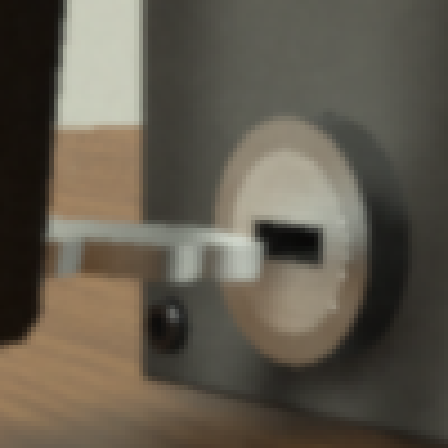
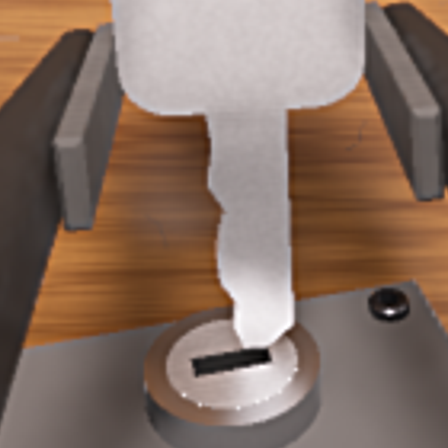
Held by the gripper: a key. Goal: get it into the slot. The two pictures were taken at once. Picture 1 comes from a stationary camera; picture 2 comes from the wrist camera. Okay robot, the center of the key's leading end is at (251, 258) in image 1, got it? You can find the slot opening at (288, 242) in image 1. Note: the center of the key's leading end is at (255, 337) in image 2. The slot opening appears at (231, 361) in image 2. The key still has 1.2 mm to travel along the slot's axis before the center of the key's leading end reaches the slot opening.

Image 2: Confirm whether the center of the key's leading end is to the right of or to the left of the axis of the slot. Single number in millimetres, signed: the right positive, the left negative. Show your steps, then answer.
Tip at (255, 337), slot at (231, 361)
Gap along the axis ≈ 1.2 mm
Pushed straight in, it lands at (256, 347)
Its miss has a component of 25.3 px to the right
Scale that way ≈ 9.14 px/mm
Offset = 25.3 / 9.14 = 2.8 mm
So: 2.8
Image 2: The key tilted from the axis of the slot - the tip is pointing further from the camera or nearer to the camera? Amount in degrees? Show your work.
Tip at (255, 337)
30 mm back along its center line: (243, 103)
If it were straight, that would be at (238, 86)
The difference has a component of 15.5 px nearer to the camera
At about 4.26 px/mm, that's 15.5 / 4.26 = 3.6 mm
Its back end leans asin(3.6 / 30) = 7° that way, so its tip points further from the camera
So: further, 7 deg
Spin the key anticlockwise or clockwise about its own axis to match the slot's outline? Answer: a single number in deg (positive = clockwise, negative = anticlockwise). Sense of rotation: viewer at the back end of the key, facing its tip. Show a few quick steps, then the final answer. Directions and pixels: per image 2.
Across its tip, its midline runs from (244, 338) to (266, 337)
Matched to the slot, that would run from (244, 340) to (266, 335)
So it's rolled about 9° clockwise
So: -9
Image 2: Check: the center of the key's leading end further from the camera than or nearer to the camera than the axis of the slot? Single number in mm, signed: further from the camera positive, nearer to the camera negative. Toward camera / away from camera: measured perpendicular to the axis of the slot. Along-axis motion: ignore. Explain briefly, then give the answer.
Image 2: tip at (255, 337), slot at (231, 361)
Image 1: tip at (251, 258), slot at (288, 242)
Let g be the gap along the axis, d the offset away from image 2's camera, and s the offset to the right in image 2
s ≈ 2.8 mm
In image 2 it looks 2.1 mm out along the axis: 0.79 g + 0.62 d - 0.01 s = 2.1
In image 1 it looks 1.0 mm across the axis (down is positive): 0.96 d - 0.29 s = 1.0
Solving: g = 1.2 mm, d = 1.9 mm
So: 1.9
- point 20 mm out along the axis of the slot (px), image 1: (77, 262)
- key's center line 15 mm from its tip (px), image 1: (97, 249)
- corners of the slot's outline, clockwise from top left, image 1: (254, 218), (323, 227), (322, 267), (254, 256)
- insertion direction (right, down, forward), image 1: [0.85, -0.14, 0.51]
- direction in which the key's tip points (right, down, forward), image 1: [0.84, -0.02, 0.54]
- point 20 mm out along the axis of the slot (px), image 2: (219, 195)
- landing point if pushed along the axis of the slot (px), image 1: (263, 257)
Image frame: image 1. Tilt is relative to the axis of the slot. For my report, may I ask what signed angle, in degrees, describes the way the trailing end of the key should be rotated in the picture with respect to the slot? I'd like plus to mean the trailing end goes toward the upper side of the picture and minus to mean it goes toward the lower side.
-7°
